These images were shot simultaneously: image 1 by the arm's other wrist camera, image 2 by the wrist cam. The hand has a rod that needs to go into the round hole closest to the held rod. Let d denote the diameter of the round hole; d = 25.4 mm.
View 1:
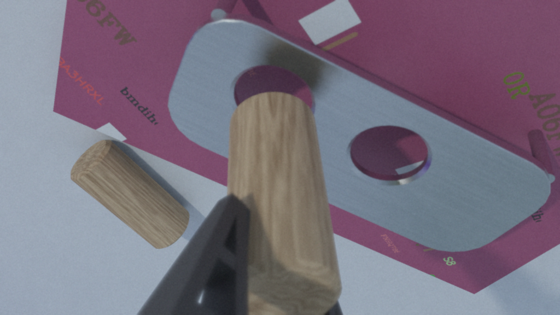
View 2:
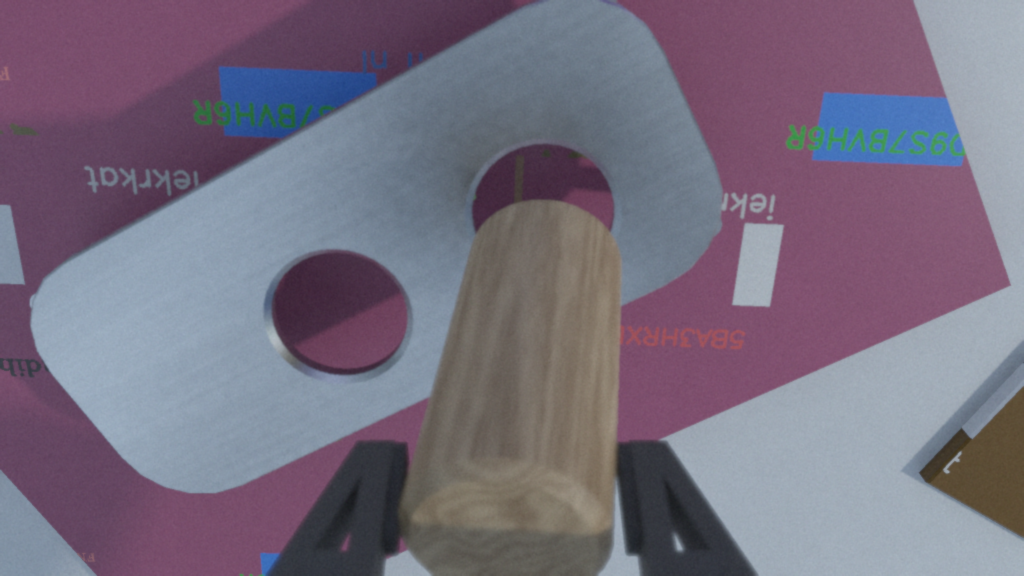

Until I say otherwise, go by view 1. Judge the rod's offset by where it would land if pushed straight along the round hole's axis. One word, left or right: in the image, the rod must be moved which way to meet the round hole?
left
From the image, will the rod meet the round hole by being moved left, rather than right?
Yes
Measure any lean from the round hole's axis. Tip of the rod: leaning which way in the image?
Left
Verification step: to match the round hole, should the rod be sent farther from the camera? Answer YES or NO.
YES
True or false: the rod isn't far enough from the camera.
True
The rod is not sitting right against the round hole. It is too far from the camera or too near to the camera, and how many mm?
Too near to the camera, by 2.8 mm.
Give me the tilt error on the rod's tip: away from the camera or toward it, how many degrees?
Away from the camera, 5°
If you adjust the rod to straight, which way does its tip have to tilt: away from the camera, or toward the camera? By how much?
Toward the camera, 5 degrees
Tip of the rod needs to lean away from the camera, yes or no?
No
